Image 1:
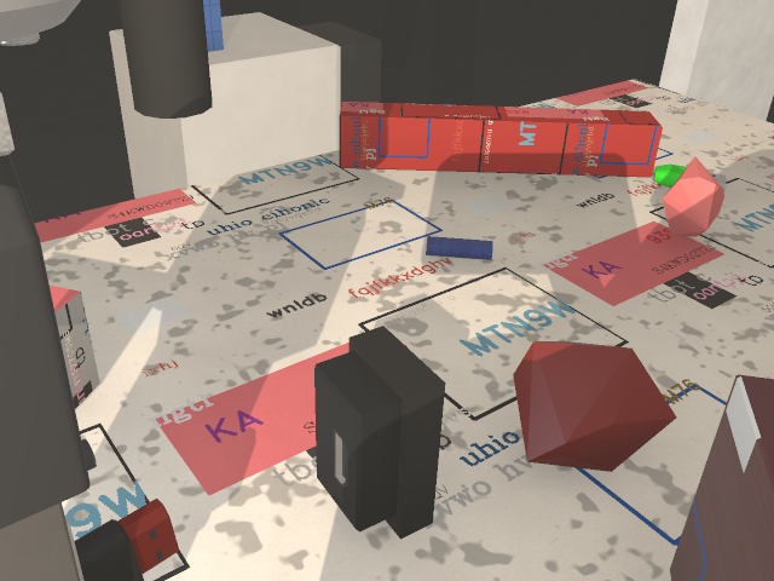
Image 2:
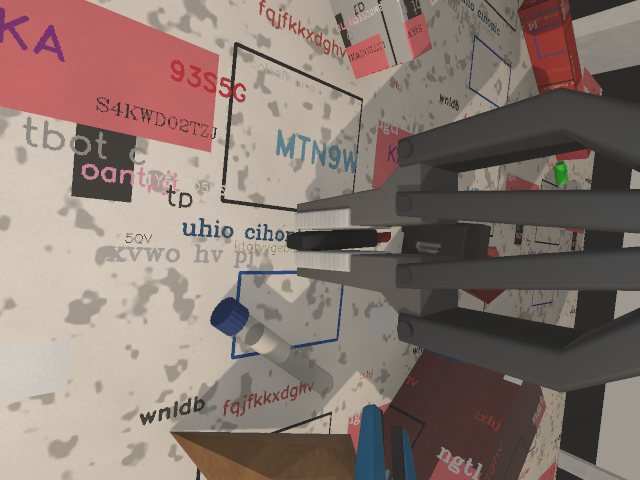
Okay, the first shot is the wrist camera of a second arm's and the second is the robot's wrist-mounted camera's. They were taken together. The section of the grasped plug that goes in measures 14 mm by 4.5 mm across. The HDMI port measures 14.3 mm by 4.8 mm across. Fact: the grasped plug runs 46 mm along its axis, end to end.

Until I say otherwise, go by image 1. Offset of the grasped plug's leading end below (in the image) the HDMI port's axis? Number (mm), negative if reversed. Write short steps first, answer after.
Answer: Tip at [169, 527], HDMI port at [340, 460]
Gap along the axis ≈ 40.9 mm
Pushed straight in, it lands at [339, 456]
Its miss has a component of 4.3 px up in the image
Scale that way ≈ 4.34 px/mm
Offset = 4.3 / 4.34 = 1.0 mm
Answer: -1.0

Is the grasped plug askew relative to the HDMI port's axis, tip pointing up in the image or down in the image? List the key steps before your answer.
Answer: Tip at [169, 527]
10 mm back along its center line: [125, 554]
If it were straight, that would be at [121, 547]
The difference has a component of 8.0 px down in the image
At about 5.02 px/mm, that's 8.0 / 5.02 = 1.6 mm
Its rear end leans asin(1.6 / 10) = 9° that way, so its tip points up in the image
Answer: up

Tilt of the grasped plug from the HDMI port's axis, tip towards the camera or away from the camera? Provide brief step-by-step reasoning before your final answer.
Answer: If it were straight, the grasped plug would be seen about 82° from end-on
It's seen about 78° from end-on
Its rear end leans 82 - 78 = 4° towards the camera, so its tip points away from the camera
Answer: away
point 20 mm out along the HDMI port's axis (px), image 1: [262, 493]
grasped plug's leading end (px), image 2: [379, 237]
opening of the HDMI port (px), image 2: [427, 247]
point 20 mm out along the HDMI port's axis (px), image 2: [405, 243]
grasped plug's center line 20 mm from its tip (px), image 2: [346, 238]
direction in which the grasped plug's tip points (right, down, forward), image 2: [0.80, -0.04, 0.60]
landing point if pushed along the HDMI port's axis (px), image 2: [429, 246]
